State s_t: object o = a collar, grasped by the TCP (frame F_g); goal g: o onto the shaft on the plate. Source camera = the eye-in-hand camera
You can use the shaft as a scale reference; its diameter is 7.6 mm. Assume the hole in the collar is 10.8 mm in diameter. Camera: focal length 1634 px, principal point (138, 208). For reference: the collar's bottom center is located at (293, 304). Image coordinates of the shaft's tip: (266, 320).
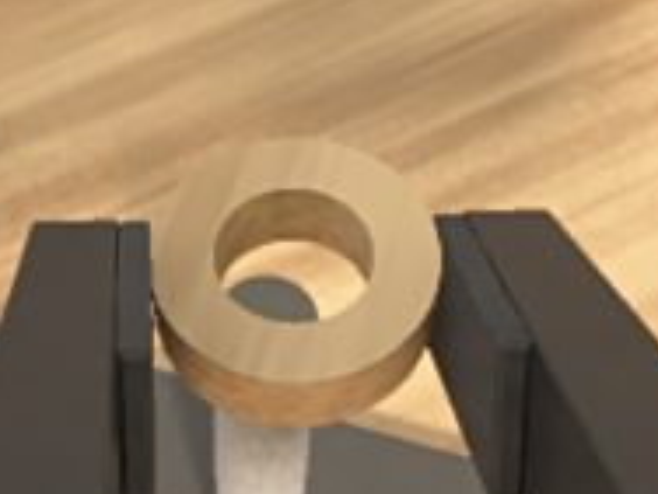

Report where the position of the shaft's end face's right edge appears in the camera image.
(319, 323)
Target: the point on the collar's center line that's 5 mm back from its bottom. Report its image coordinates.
(293, 266)
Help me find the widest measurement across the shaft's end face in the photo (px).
106
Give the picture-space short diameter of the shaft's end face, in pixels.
92
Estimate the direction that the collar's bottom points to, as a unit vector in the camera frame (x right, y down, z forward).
[0.07, 0.57, 0.82]
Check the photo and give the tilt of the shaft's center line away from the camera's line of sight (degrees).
29
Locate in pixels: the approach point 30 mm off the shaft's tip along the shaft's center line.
(276, 58)
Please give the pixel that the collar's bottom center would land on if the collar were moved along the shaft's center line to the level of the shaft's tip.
(292, 321)
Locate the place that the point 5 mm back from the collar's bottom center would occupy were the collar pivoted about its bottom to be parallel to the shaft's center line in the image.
(295, 268)
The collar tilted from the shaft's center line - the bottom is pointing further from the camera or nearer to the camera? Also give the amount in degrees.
1° nearer
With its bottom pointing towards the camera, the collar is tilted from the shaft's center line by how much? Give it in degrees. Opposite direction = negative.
1
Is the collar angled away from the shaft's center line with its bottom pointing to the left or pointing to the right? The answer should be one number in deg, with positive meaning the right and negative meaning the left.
2
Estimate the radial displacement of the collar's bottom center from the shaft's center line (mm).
1.8
